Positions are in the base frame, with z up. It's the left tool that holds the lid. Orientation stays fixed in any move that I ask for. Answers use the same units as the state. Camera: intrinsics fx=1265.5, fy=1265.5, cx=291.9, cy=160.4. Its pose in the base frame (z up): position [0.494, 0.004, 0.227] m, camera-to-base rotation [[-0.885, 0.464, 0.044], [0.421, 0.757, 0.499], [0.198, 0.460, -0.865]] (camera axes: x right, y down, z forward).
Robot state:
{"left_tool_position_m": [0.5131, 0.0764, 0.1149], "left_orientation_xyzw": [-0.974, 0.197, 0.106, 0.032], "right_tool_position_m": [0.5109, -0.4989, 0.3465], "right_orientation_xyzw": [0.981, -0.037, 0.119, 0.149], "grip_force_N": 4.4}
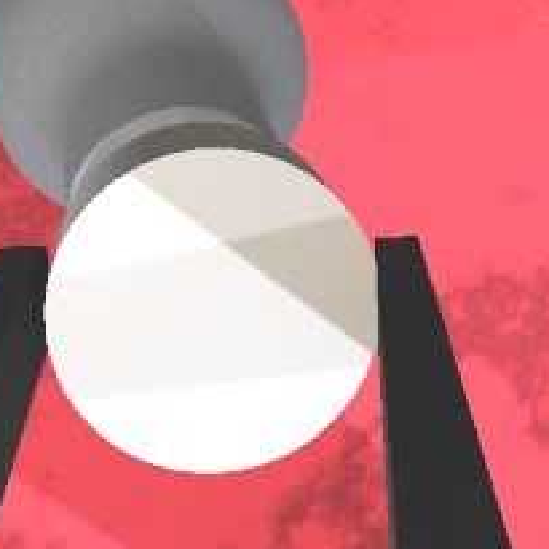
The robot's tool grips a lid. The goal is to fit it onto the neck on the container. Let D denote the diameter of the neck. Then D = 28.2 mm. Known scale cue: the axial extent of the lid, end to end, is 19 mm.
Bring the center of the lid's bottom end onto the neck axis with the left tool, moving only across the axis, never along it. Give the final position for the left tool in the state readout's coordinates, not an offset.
[0.5140, 0.0768, 0.1149]
